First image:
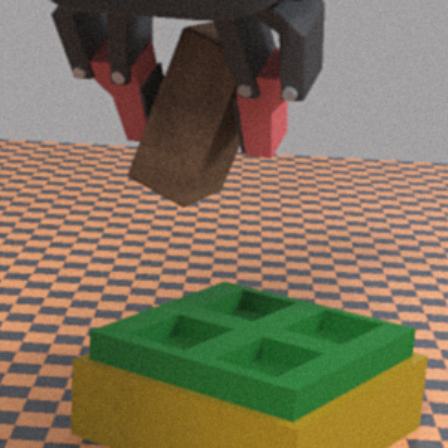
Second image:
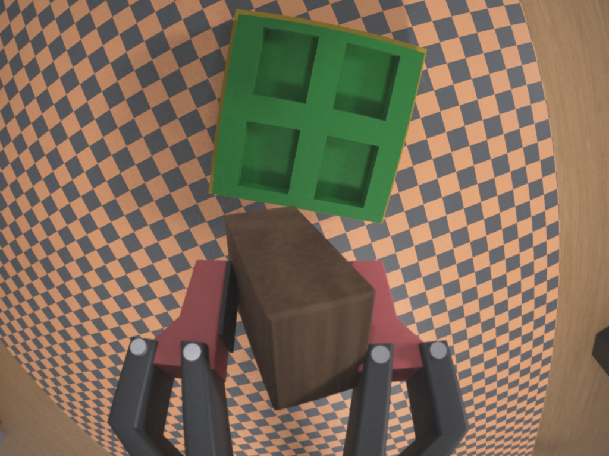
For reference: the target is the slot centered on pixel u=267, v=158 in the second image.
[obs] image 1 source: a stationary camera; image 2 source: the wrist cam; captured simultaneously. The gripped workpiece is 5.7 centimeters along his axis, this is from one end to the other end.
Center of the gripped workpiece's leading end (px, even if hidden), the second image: (261, 250)
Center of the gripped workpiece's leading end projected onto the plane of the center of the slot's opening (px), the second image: (274, 195)
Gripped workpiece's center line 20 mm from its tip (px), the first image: (194, 134)
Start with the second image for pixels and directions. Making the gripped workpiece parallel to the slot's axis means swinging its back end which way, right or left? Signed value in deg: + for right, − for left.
-19
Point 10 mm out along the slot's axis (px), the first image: (182, 306)
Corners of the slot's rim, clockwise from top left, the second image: (246, 121), (300, 130), (288, 194), (237, 185)
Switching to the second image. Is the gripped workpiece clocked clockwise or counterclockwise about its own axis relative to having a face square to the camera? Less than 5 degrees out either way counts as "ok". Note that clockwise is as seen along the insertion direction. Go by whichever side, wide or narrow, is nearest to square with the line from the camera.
Clockwise
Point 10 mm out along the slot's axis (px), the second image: (265, 162)
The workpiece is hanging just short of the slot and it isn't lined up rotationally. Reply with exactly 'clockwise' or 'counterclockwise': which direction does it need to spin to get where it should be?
clockwise
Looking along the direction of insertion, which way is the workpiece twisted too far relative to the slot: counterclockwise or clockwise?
counterclockwise
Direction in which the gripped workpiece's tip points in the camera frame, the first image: [-0.34, 0.82, 0.47]
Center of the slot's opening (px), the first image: (181, 331)
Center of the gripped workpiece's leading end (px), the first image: (174, 185)
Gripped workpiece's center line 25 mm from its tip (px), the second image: (282, 287)
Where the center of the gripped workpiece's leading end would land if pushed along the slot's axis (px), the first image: (166, 347)
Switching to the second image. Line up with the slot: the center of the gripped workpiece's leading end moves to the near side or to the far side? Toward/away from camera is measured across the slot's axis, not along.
Near side
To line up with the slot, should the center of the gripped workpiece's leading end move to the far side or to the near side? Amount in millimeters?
17.7 mm to the near side
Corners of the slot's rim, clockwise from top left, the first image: (127, 334), (178, 314), (234, 329), (184, 350)
